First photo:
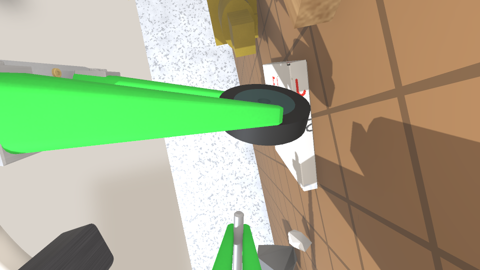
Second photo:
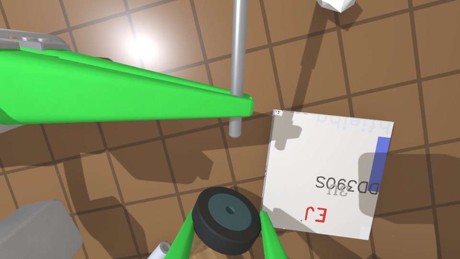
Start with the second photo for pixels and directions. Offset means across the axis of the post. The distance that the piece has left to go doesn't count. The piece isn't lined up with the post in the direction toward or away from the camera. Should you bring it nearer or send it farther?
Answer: Nearer

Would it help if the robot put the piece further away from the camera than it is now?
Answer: No

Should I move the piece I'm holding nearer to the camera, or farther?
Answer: I should move it nearer.

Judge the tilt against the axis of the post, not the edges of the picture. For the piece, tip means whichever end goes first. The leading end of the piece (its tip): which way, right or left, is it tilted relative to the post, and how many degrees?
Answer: Right, 20.3°

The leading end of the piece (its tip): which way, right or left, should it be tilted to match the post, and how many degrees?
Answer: Left, 20.3°

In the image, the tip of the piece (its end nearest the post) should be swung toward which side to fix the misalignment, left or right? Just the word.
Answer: left
